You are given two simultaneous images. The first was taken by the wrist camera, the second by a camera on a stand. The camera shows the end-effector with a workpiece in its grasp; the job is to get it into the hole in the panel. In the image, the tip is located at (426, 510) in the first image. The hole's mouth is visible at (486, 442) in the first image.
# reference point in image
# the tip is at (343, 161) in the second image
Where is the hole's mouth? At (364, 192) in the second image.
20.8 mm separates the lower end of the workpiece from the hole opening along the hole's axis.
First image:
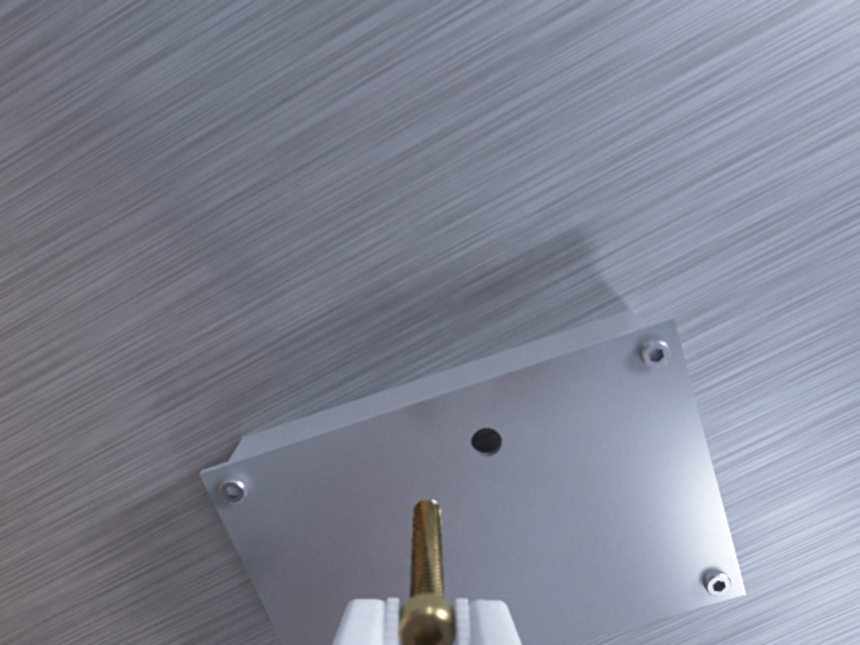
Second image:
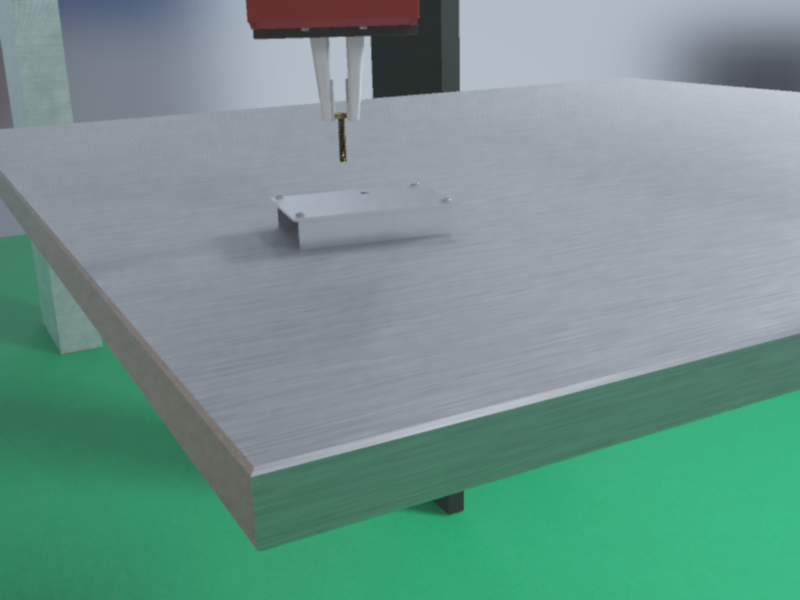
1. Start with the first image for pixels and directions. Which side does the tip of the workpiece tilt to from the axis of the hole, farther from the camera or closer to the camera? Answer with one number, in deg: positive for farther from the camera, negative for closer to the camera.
0
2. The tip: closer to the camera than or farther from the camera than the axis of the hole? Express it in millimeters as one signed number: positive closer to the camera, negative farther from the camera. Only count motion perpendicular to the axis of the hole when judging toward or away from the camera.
-1.8
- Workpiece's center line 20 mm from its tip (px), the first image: (426, 583)
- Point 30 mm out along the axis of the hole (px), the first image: (502, 524)
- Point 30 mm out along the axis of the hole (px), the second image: (362, 145)
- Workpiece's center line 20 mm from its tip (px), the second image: (341, 129)
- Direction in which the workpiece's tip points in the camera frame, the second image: [0.03, 0.95, 0.30]
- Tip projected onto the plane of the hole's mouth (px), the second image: (344, 194)
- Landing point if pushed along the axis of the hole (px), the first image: (426, 455)
